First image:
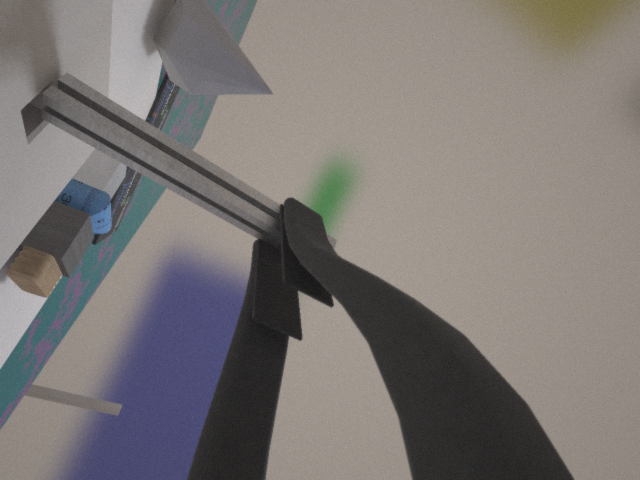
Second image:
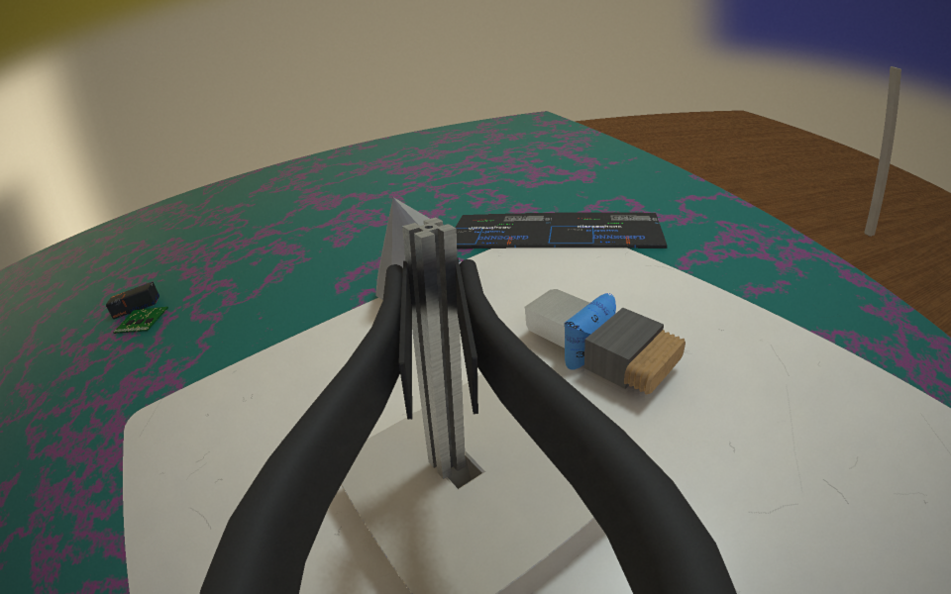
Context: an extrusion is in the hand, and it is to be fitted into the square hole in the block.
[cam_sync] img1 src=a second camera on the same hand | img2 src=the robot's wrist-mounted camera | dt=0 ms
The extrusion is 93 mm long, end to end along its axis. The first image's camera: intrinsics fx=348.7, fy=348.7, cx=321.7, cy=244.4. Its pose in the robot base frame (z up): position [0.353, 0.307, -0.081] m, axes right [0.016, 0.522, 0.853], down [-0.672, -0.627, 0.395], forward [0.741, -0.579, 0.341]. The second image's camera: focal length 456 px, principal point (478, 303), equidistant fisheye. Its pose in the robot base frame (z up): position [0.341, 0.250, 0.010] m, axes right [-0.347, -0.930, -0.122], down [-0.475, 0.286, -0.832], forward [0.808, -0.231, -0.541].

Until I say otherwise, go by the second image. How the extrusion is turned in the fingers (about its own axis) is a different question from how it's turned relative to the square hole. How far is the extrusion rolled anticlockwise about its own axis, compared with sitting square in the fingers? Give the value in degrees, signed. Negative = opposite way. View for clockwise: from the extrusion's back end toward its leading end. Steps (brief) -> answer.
Across its leading end, its midline runs from (435, 470) to (458, 458)
Square in the fingers, that would run from (433, 465) to (460, 463)
So it's rolled about 29° anticlockwise
Answer: 29
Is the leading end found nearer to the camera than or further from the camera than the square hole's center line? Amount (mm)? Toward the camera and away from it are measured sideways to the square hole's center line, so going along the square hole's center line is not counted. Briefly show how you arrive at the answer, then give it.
The second image: leading end at (446, 464), square hole at (461, 470)
The first image: leading end at (54, 95), square hole at (40, 113)
Let g be the gap along the axis, d the offset away from the second image's camera, and s the offset to the right in the second image
s ≈ -4.6 mm
In the second image it looks 3.5 mm out along the axis: 0.6 g + 0.8 d + 0.02 s = 3.5
In the first image it looks 1.1 mm out along the axis: 0.93 g + 0.32 d + 0.19 s = 1.1
Solving: g = 0.8 mm, d = 3.9 mm
Answer: further, 3.9 mm
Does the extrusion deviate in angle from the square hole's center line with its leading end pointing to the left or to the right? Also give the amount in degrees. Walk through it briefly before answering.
Leading end at (446, 464)
50 mm back along its center line: (438, 360)
If it were straight, that would be at (419, 364)
The difference has a component of 19.3 px to the right
At about 3.32 px/mm, that's 19.3 / 3.32 = 5.8 mm
Its back end leans asin(5.8 / 50) = 7° that way, so its leading end points to the left
Answer: left, 7°
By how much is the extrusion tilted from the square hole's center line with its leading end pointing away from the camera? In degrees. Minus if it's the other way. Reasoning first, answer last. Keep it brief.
Leading end at (446, 464)
50 mm back along its center line: (438, 360)
If it were straight, that would be at (419, 364)
The difference has a component of 0.2 px further from the camera
At about 2.09 px/mm, that's 0.2 / 2.09 = 0.1 mm
Its back end leans asin(0.1 / 50) = 0° that way
Answer: 0
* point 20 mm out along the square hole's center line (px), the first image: (119, 150)
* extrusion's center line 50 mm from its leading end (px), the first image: (222, 194)
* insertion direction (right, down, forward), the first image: [-0.85, -0.40, -0.34]
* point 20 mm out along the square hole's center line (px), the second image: (452, 436)
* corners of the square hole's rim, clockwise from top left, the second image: (440, 469), (465, 454), (482, 471), (457, 487)
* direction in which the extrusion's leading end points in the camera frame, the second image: [0.01, 0.85, 0.52]
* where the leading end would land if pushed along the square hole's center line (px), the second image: (447, 465)
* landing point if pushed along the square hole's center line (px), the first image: (50, 93)
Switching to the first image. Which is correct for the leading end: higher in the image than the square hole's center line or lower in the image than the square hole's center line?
higher
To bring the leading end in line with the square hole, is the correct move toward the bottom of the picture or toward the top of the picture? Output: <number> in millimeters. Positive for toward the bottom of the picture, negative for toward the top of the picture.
5.9
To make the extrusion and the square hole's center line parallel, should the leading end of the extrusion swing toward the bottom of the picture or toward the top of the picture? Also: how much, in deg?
down, 6°
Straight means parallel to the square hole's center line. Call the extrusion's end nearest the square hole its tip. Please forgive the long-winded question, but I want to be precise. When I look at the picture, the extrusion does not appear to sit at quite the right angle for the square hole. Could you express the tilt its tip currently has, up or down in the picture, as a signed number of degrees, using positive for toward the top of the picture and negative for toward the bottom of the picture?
+6°
